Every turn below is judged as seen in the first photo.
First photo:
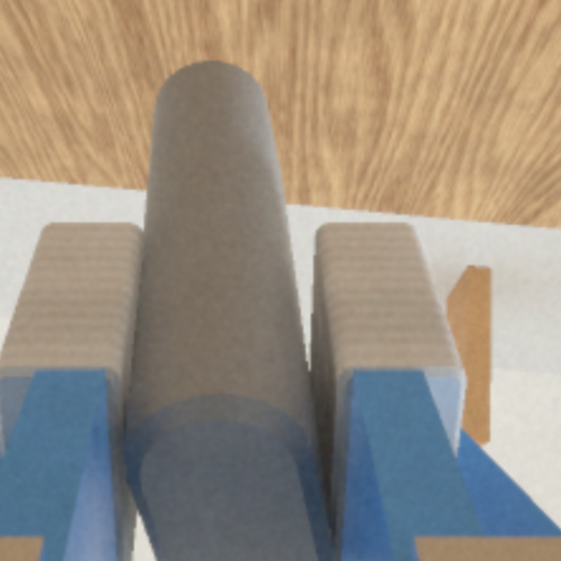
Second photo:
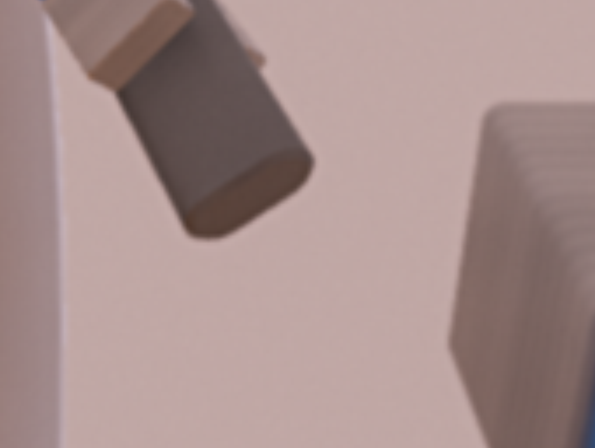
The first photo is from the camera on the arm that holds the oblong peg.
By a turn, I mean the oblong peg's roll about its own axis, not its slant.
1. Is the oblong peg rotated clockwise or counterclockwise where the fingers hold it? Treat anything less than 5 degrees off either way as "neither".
Counterclockwise
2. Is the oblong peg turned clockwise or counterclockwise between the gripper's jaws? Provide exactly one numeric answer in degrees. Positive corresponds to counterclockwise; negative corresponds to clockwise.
11
